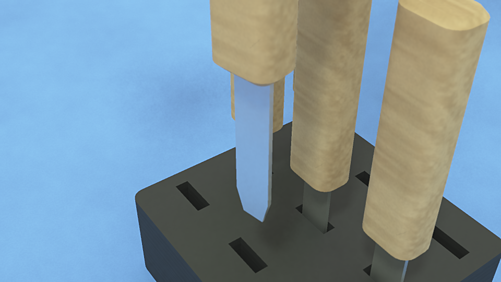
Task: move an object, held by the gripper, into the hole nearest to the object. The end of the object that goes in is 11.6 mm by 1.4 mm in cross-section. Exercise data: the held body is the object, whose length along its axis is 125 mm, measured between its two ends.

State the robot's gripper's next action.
Turn the object 11 deg clockwise, as seen from its top. Move the object 1.8 mm left and 10.3 mm farther from the camera. Then push it straight in.
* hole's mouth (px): x=247, y=254
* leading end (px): x=253, y=215
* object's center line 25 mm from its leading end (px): x=253, y=147
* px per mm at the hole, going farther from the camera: 2.4
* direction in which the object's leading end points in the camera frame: [0.00, 0.78, 0.63]
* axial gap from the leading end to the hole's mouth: 28.7 mm
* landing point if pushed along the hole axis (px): x=253, y=280
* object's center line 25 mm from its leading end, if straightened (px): x=254, y=147
